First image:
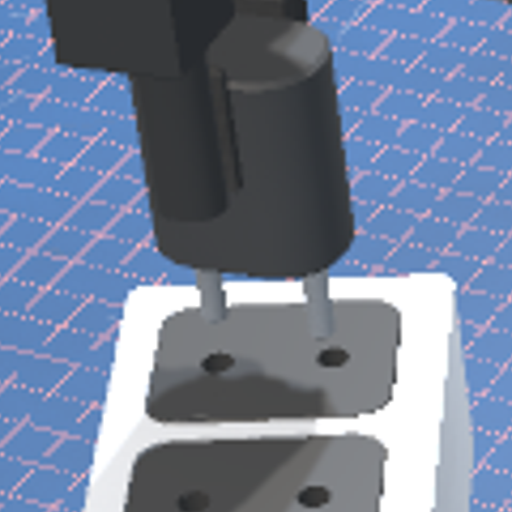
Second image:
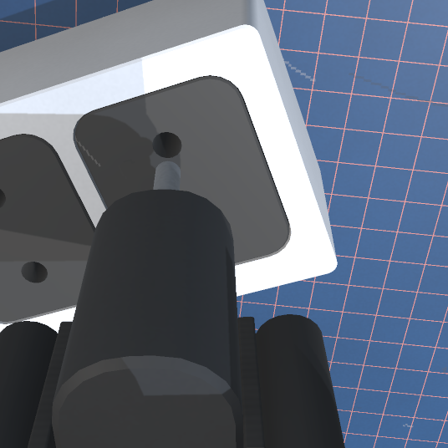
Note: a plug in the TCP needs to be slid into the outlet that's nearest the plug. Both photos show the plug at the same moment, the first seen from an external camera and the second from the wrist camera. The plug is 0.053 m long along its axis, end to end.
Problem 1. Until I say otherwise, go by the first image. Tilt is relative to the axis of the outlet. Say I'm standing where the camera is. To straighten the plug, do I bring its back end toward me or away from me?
Toward

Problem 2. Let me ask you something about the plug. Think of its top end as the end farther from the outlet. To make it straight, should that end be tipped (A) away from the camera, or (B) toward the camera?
B

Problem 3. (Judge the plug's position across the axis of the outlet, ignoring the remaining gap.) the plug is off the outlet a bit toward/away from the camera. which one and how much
toward, 2 mm

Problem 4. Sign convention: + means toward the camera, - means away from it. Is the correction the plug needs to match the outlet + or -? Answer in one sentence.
The correction is -.

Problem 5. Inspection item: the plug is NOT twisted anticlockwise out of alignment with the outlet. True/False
True

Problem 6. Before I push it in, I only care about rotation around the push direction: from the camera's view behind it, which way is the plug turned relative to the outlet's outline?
Clockwise
